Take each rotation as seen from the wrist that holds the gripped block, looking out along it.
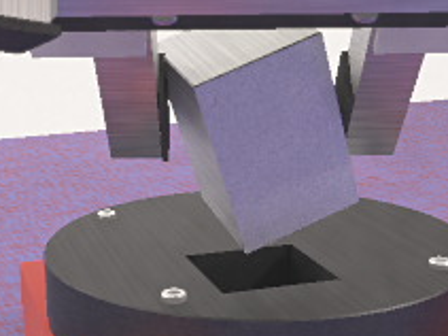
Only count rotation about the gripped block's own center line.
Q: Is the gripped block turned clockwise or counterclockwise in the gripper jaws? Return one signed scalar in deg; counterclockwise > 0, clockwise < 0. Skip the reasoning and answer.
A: 21
